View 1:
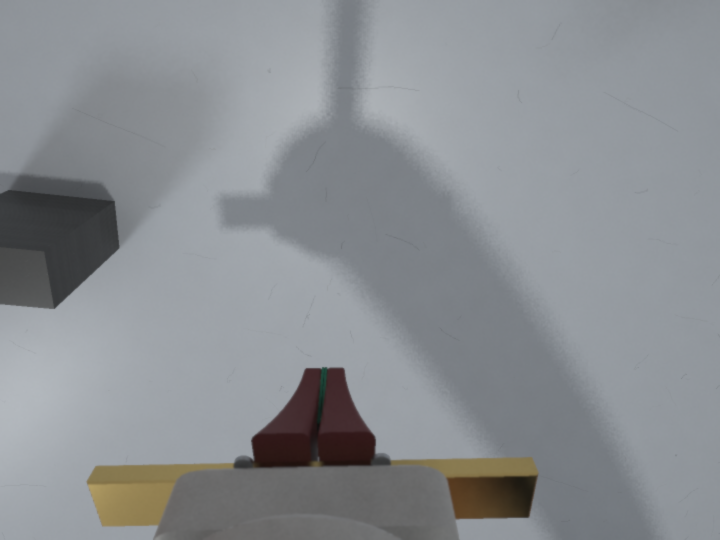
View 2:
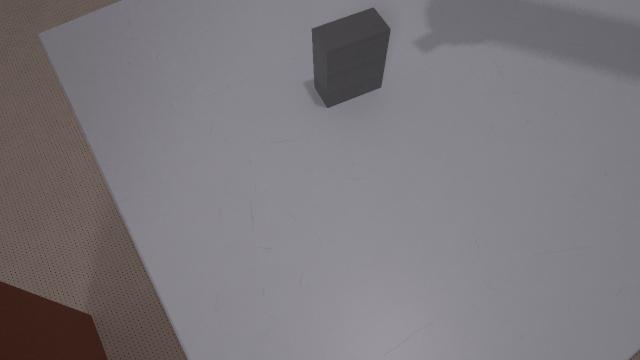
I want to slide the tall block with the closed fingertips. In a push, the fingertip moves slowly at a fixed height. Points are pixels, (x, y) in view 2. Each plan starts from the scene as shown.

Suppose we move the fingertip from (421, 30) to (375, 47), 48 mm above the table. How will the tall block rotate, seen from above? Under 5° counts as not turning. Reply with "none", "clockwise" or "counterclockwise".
clockwise

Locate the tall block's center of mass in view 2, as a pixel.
(349, 60)

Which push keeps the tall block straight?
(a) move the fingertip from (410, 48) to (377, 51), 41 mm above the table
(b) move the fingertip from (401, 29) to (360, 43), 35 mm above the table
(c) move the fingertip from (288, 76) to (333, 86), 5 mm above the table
(a)
